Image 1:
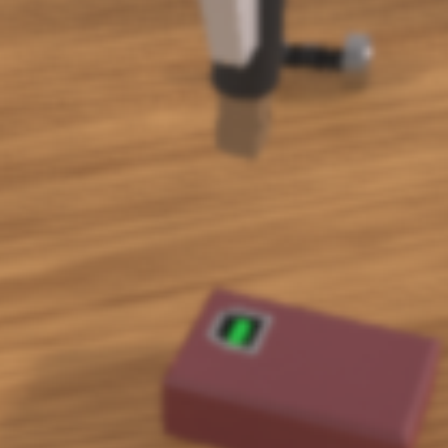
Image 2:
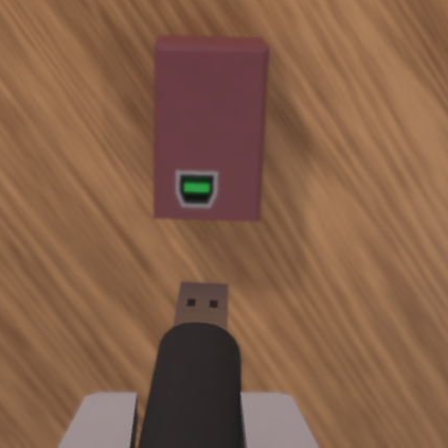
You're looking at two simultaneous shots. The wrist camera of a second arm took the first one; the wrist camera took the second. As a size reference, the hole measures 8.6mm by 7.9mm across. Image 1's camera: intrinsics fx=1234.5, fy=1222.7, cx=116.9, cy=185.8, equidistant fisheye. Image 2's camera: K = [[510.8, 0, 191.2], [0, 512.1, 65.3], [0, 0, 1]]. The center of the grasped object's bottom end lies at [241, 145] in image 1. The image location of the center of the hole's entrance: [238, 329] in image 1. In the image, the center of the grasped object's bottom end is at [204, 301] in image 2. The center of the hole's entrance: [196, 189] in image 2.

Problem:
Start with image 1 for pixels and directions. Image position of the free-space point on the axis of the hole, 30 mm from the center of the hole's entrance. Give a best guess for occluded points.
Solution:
[239, 206]

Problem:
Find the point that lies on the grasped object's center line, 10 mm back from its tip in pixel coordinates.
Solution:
[244, 93]

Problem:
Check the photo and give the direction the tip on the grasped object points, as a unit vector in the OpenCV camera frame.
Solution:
[0.01, 0.82, 0.57]

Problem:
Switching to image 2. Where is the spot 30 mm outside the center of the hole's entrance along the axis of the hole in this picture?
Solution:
[194, 256]

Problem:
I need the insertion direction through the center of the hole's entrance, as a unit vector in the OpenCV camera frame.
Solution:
[0.02, -0.21, 0.98]

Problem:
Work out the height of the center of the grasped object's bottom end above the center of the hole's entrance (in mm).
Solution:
45

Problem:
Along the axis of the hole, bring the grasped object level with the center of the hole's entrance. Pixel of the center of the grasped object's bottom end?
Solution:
[204, 185]

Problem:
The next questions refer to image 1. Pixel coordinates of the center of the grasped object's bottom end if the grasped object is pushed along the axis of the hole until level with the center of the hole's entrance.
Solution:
[240, 337]

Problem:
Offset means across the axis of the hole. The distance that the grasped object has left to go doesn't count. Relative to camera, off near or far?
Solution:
Near

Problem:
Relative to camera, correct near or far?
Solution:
Far

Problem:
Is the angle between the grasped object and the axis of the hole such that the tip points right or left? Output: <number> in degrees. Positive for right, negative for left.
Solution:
-3

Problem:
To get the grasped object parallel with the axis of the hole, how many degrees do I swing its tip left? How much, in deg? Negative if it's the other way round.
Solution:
-3

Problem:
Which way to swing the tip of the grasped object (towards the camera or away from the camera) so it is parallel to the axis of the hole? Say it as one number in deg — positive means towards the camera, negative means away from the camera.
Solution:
-3

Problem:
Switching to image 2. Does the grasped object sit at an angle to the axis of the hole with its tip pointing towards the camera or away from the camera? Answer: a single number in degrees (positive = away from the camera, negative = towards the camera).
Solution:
2

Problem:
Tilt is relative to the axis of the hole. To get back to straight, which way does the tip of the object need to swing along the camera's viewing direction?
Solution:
Toward the camera
